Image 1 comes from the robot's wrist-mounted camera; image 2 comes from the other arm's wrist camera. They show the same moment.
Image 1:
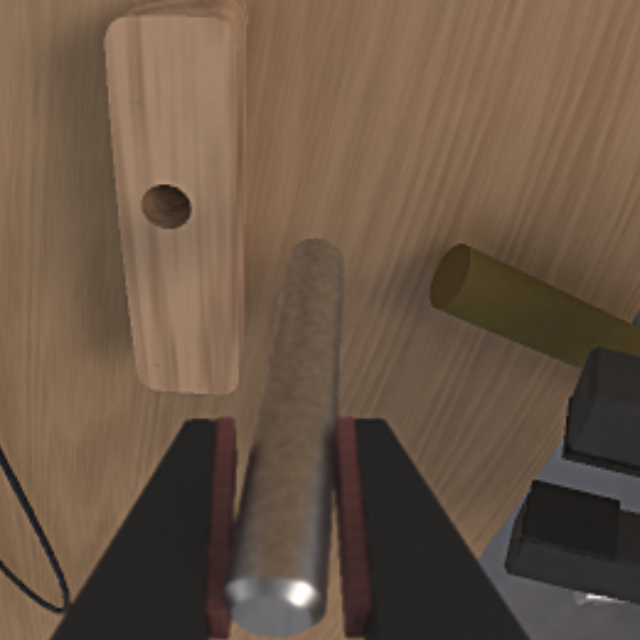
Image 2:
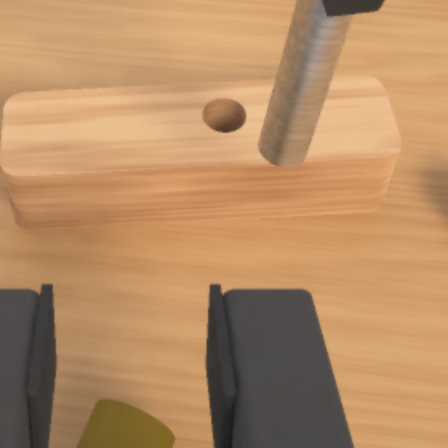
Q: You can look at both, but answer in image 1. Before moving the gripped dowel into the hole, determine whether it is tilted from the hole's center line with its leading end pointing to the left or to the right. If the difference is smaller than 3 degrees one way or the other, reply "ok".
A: Right

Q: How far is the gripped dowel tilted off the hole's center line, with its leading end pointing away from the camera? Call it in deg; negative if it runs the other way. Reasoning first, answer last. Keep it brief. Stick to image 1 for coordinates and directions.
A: If it were straight, the gripped dowel would be seen about 34° from end-on
It's seen about 28° from end-on
Its tail end leans 34 - 28 = 6° nearer to the camera, so its leading end points further from the camera
So: 6

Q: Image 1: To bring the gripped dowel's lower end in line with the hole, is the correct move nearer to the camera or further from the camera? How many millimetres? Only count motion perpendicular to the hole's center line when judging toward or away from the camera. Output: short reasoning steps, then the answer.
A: Image 1: leading end at (316, 260), hole at (166, 207)
Image 2: leading end at (281, 152), hole at (224, 115)
Let g be the gap along the axis, d the offset away from image 1's camera, and s the offset to the right in image 1
s ≈ 32.6 mm
In image 1 it looks 0.0 mm out along the axis: 0.52 g + 0.84 d - 0.16 s = 0.0
In image 2 it looks -6.9 mm out along the axis: 0.62 g - 0.02 d - 0.78 s = -6.9
Solving: g = 29.5 mm, d = -12.0 mm
So: Further, 12.0 mm
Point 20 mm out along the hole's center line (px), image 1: (149, 254)
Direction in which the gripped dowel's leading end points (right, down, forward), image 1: [0.11, -0.35, 0.93]
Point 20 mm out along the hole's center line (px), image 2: (228, 65)
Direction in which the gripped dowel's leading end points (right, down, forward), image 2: [-0.07, 0.73, 0.68]
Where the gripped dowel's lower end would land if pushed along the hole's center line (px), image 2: (268, 223)
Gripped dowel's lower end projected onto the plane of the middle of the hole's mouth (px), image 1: (314, 187)

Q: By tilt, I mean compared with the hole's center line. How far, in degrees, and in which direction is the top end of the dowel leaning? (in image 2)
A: 5° to the right

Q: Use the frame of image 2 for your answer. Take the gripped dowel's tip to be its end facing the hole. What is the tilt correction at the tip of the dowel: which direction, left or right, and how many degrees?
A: Right, 5°
